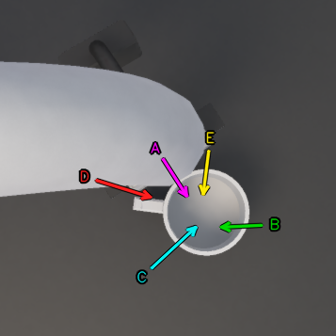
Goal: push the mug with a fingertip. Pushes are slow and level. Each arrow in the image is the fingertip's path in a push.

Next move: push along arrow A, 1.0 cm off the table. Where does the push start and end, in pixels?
From (163, 159) to (186, 195)

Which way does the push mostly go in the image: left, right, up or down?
down

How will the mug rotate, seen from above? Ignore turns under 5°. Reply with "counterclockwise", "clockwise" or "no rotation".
no rotation
